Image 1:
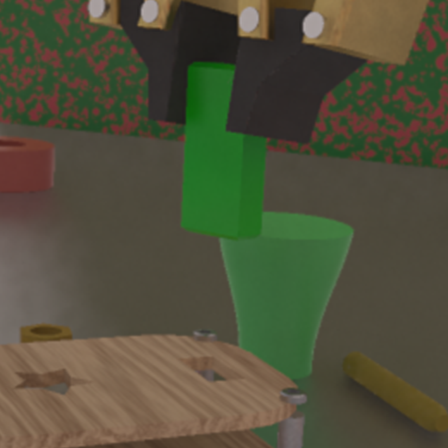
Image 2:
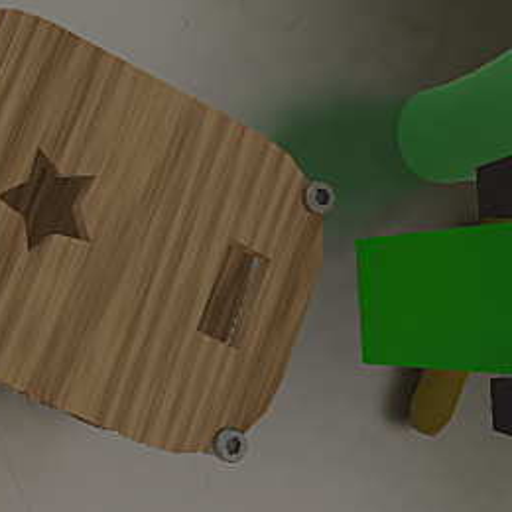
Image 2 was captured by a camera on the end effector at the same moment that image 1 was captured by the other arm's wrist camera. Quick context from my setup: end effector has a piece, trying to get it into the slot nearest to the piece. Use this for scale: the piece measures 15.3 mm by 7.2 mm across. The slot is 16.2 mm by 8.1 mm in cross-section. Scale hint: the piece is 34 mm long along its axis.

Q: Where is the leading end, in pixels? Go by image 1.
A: (220, 234)

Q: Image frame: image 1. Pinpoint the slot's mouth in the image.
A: (211, 368)

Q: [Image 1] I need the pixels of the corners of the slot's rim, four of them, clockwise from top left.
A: (178, 358), (213, 356), (244, 378), (209, 381)

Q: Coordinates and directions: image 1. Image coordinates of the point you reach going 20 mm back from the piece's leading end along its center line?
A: (225, 136)

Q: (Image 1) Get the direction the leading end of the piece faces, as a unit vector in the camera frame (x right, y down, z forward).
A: [-0.06, 0.97, 0.22]

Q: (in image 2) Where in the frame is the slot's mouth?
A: (234, 294)

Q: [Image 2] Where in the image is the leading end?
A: (376, 301)

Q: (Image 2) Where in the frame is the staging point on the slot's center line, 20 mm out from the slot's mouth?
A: (327, 295)

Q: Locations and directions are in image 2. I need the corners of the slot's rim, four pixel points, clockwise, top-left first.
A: (230, 238), (271, 258), (238, 350), (196, 330)

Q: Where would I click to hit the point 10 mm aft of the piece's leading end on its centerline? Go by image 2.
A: (449, 299)

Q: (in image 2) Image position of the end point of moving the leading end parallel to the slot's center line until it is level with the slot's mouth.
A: (232, 298)

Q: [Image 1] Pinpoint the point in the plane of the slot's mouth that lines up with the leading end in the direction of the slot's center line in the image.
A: (212, 369)

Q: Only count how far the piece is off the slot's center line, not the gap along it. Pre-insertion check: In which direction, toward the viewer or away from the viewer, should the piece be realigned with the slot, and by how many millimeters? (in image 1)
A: Away from the viewer, 1 mm

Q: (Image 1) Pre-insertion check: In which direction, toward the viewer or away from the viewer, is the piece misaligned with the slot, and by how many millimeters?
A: Toward the viewer, 1 mm

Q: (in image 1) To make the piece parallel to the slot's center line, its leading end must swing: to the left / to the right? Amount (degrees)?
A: 1 degree left

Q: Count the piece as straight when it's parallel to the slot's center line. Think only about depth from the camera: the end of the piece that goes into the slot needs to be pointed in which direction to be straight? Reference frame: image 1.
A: Away from the camera

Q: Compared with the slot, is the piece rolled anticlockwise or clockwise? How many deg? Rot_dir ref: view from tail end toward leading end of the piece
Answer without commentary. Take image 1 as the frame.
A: 24 degrees anticlockwise

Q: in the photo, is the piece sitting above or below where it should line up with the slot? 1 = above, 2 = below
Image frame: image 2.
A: 2
